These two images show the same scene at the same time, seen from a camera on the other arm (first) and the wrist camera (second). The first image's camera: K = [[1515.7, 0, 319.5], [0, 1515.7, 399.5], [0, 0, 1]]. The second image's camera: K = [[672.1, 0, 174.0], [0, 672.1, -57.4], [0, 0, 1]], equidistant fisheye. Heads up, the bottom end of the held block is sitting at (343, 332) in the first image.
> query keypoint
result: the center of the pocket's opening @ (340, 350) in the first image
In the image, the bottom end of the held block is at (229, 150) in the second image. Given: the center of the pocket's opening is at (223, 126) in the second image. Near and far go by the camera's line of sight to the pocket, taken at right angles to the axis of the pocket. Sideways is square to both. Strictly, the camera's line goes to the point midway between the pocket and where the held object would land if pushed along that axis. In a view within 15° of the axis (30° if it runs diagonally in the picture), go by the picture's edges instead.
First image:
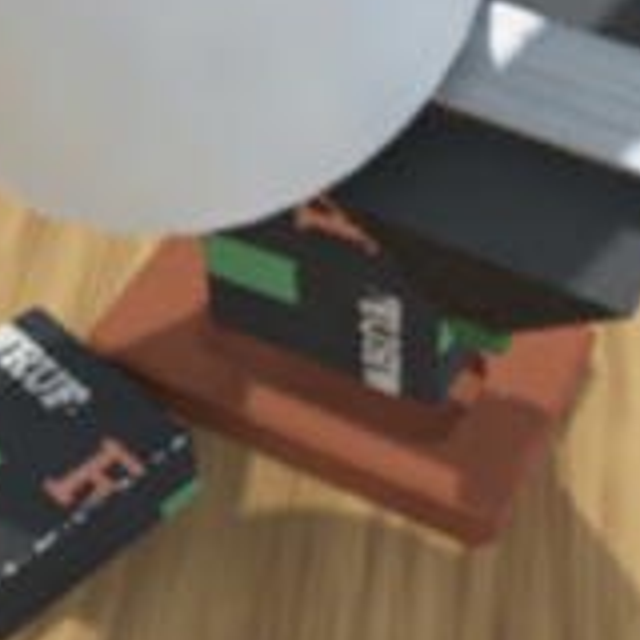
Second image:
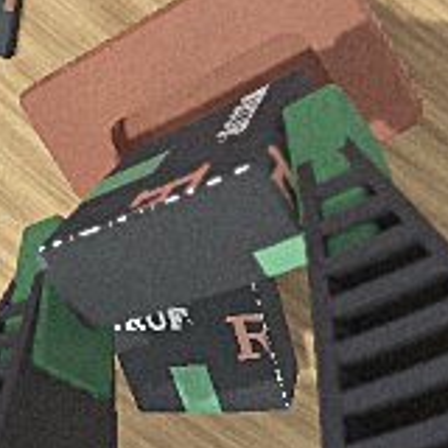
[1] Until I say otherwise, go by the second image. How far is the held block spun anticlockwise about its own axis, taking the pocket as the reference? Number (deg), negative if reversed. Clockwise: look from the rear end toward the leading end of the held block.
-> 0
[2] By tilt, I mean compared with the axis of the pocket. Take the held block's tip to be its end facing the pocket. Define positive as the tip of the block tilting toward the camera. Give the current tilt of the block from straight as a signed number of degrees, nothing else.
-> 3
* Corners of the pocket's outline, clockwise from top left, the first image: (248, 257), (498, 357), (440, 453), (182, 343)
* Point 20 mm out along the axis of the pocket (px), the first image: (343, 270)
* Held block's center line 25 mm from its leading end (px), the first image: (339, 221)
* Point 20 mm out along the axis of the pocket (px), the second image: (200, 166)
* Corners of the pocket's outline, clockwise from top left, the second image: (101, 128), (297, 22), (355, 119), (157, 213)
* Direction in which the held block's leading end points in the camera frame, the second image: [0.32, -0.14, 0.94]
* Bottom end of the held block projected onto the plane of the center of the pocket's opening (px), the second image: (237, 133)
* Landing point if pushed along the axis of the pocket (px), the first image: (341, 365)
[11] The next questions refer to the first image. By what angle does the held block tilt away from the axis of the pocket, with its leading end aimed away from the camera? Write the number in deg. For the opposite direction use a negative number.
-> -1
